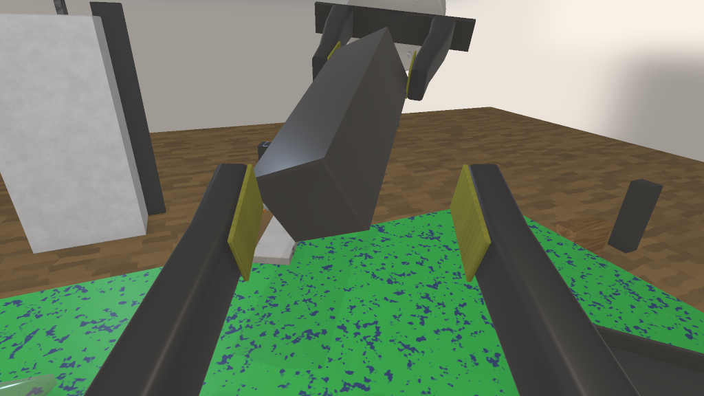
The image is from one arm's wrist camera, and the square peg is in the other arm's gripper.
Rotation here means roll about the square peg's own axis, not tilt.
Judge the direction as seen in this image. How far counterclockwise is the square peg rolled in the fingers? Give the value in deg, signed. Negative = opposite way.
29.2
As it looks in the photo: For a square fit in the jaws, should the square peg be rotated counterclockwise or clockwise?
Clockwise
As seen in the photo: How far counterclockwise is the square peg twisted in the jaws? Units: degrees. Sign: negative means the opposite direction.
29.2
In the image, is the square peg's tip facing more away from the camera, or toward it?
Toward
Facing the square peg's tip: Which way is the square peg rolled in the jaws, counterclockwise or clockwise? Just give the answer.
Counterclockwise
